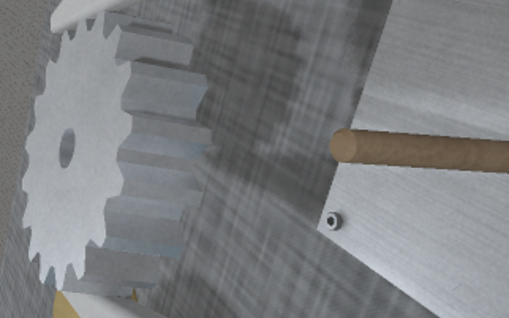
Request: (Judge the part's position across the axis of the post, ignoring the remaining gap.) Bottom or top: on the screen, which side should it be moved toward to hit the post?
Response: top
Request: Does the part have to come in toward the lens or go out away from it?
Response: out
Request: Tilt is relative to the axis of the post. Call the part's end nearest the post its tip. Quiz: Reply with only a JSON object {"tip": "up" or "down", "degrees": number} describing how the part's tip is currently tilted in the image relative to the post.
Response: {"tip": "down", "degrees": 5}
